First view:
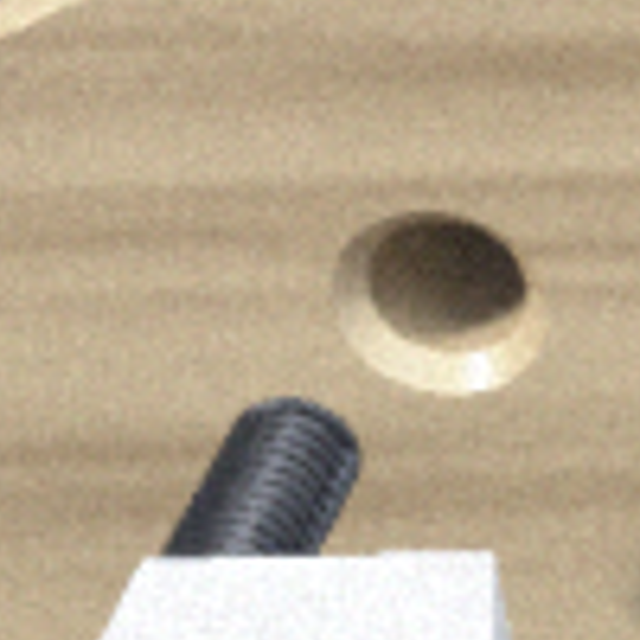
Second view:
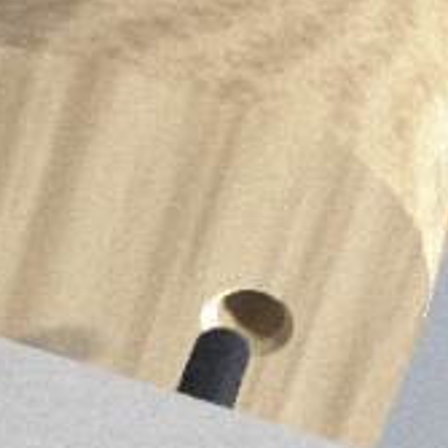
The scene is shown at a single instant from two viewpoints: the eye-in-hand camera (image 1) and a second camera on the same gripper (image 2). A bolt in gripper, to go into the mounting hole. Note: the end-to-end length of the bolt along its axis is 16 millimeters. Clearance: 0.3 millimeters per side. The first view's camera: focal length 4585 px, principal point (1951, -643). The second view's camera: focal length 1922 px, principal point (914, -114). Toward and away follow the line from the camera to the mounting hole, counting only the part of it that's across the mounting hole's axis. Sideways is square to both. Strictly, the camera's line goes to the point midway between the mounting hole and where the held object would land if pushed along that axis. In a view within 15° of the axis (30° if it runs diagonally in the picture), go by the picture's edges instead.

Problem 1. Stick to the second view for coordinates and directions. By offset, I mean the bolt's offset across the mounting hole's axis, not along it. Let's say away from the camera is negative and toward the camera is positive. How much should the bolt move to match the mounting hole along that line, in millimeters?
-2 mm
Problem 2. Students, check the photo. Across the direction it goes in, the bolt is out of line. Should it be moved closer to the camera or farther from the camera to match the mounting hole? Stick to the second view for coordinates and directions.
Farther
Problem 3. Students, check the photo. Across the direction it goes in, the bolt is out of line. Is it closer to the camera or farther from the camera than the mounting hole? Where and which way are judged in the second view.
Closer
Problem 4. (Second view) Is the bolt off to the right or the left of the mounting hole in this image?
The left
